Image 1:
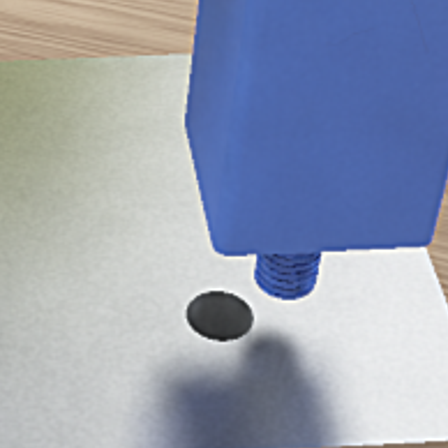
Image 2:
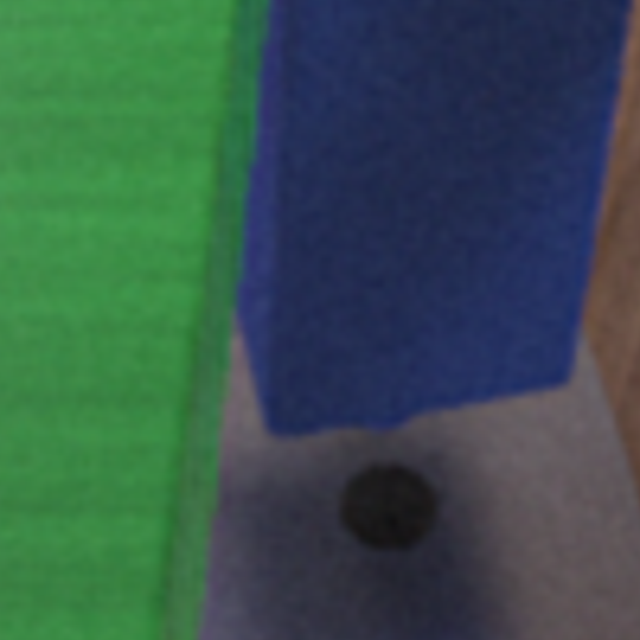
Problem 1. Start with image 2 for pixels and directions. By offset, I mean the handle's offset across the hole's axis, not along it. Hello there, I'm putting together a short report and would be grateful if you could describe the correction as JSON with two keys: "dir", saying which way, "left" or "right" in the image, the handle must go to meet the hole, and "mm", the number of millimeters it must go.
{"dir": "right", "mm": 2.1}
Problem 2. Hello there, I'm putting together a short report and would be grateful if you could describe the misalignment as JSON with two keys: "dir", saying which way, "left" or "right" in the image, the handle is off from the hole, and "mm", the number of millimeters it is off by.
{"dir": "left", "mm": 2.1}
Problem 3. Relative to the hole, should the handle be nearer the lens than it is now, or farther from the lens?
Nearer
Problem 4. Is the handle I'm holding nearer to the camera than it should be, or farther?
It's farther than it should be.
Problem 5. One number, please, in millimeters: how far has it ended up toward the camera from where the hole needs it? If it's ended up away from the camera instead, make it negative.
-7.2 mm
